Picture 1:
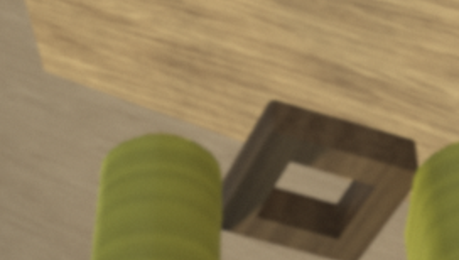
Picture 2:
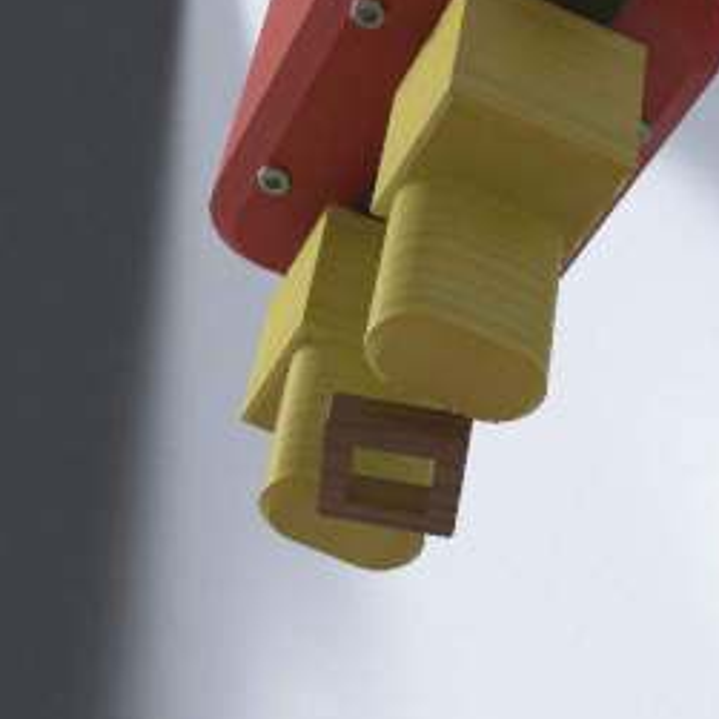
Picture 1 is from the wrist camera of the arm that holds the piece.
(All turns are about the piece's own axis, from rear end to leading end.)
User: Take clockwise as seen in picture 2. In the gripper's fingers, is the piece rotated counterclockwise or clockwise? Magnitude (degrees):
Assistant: 20 degrees counterclockwise
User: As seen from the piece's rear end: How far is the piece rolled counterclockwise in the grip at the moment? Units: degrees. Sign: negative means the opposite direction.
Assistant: -20
